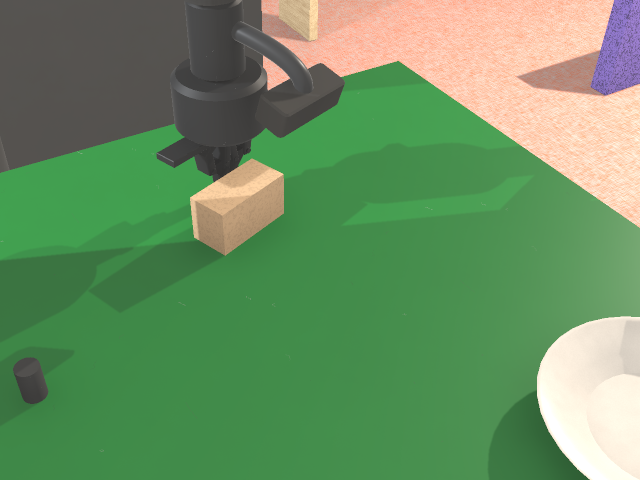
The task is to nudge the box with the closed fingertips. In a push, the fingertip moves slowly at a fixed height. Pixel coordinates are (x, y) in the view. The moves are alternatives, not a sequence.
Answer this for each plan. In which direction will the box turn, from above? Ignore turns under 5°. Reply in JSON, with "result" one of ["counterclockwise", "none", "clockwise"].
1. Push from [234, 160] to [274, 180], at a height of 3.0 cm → {"result": "clockwise"}
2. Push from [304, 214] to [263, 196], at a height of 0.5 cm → {"result": "counterclockwise"}
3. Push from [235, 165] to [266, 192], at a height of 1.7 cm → {"result": "clockwise"}
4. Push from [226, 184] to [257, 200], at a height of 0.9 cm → {"result": "clockwise"}
